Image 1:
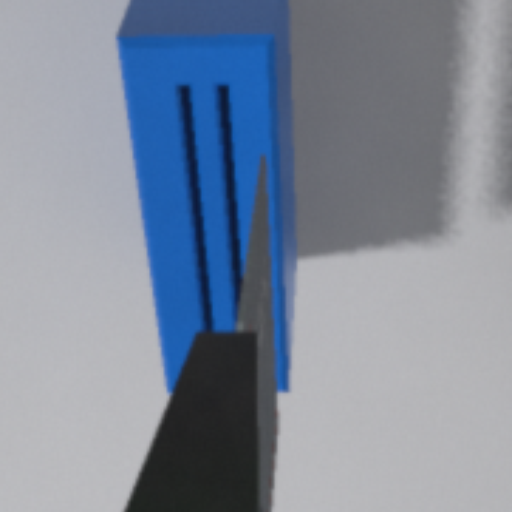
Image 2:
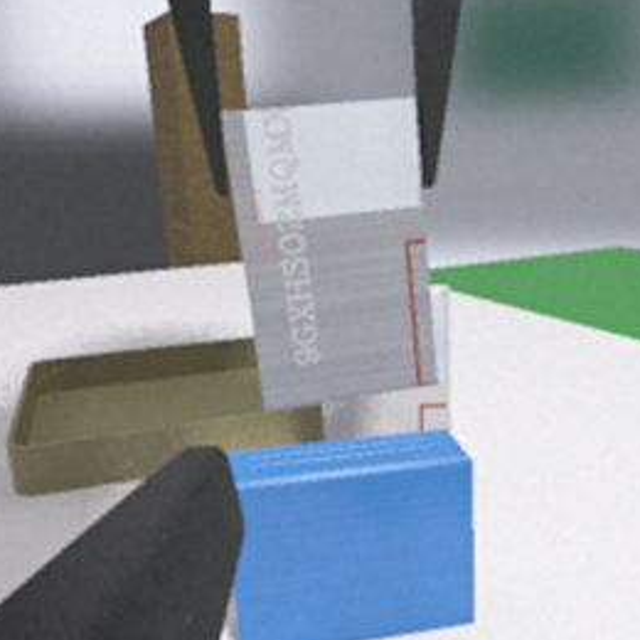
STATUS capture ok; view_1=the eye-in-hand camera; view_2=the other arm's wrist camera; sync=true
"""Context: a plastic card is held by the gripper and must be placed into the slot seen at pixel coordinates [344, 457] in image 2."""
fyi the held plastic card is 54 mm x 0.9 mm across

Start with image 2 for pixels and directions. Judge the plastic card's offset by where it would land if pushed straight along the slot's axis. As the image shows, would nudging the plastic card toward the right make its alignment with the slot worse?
Yes
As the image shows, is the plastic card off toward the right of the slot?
Yes
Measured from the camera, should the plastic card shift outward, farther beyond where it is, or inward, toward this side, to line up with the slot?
Inward
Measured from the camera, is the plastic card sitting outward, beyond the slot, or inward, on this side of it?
Outward
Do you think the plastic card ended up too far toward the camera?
No
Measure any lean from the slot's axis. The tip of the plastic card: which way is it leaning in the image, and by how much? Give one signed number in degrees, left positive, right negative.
-3°
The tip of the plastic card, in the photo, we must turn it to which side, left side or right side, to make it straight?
left
